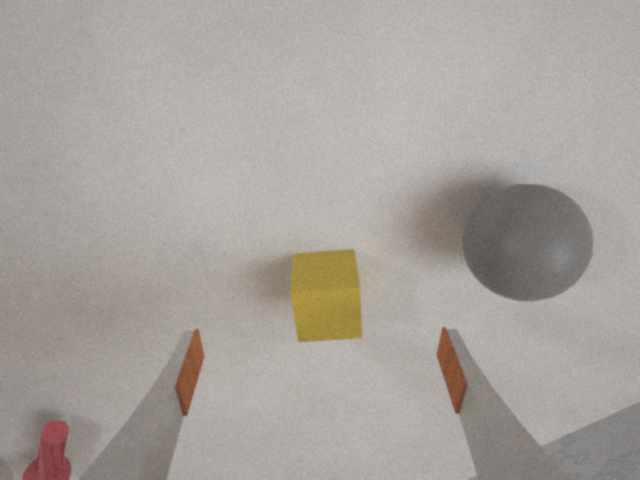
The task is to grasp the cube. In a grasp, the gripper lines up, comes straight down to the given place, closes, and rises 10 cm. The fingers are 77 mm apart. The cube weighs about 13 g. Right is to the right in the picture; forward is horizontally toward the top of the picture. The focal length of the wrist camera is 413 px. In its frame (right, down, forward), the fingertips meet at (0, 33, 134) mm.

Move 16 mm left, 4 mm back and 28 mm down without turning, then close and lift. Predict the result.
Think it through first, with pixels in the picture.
Open fingertips: (179, 296) and (377, 295)
Their height above the table: 13 mm
Way in: clear.
The fingers overlap it by 12 mm from their tips.
Width at the pads: 24 mm
Once gripped, the pads press on it head-on.
Weight: about 13 g
Center of mass: (326, 294), 0 mm horizontally from the middle of where it's gripped
The pads can hold that.
Answer: It's held firmly, and lifts cleanly.

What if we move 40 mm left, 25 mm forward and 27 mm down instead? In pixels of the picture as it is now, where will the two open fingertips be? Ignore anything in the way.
(94, 234) and (316, 233)

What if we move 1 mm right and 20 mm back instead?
(213, 383) and (433, 381)

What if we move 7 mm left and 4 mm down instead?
(182, 333) and (413, 331)
